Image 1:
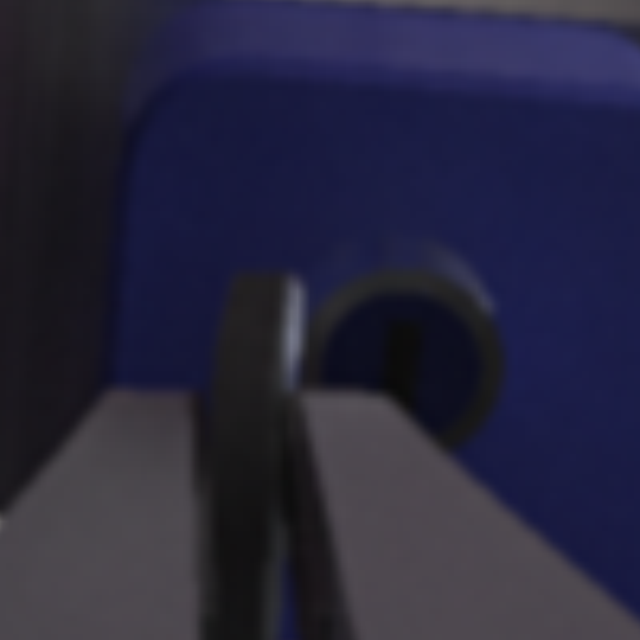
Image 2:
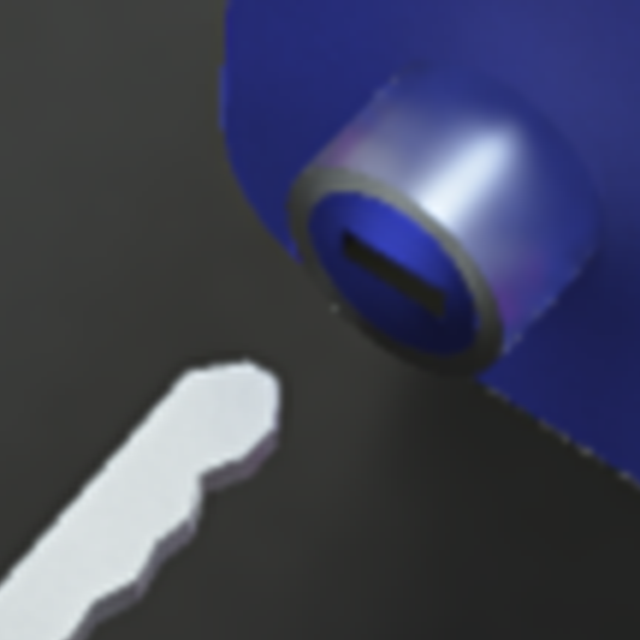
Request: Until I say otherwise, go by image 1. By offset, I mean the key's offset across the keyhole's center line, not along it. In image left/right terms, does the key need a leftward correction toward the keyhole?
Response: No
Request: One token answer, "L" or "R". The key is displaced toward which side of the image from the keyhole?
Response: L
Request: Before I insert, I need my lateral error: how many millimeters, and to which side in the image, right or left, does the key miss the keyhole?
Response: 8.9 mm, left
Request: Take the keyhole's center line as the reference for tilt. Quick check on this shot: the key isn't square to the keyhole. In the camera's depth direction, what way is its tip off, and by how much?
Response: Away from the camera, 1.6°
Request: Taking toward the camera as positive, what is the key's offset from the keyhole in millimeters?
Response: 9.0 mm
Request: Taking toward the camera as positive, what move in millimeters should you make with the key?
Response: -9.0 mm
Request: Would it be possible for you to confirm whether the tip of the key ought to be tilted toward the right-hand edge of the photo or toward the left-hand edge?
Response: It ought to be tilted toward the left-hand edge.
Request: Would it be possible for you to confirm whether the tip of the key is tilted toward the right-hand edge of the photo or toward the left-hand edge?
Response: It is tilted toward the right-hand edge.
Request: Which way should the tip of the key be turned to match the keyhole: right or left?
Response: Left
